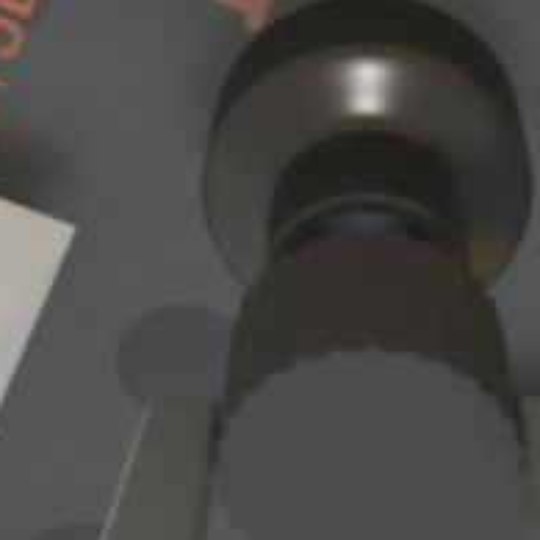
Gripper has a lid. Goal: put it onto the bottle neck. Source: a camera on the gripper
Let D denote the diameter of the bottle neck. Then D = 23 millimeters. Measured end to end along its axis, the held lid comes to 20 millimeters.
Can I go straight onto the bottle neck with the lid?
Yes. It's lined up and straight, so push it straight on.
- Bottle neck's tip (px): [366, 289]
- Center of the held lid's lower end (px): [367, 349]
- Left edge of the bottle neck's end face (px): [265, 288]
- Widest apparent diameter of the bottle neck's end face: 202 px
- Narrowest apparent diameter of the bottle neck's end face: 170 px
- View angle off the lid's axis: 35°
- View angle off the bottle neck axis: 32°
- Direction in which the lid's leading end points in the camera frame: [0.00, -0.56, 0.83]
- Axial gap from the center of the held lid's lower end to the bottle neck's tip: 11 mm
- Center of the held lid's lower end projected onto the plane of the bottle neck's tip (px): [368, 292]
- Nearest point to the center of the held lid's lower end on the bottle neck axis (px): [366, 345]
